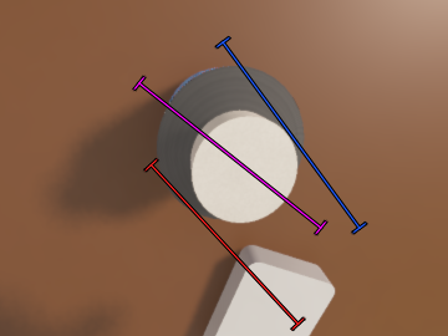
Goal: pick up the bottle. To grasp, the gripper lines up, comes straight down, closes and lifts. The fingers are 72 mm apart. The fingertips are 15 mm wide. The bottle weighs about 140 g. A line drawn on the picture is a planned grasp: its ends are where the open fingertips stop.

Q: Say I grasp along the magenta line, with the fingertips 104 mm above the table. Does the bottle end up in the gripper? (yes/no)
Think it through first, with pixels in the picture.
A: Open fingertips: [139, 83] and [320, 227]
Way in: clear.
The fingers overlap it by 16 mm from their tips.
Width at the pads: 27 mm
Once gripped, the pads press on it head-on.
Weight: about 140 g
Center of mass: [221, 136], 1 mm horizontally from the middle of where it's gripped
The pads can hold that.
Answer: yes
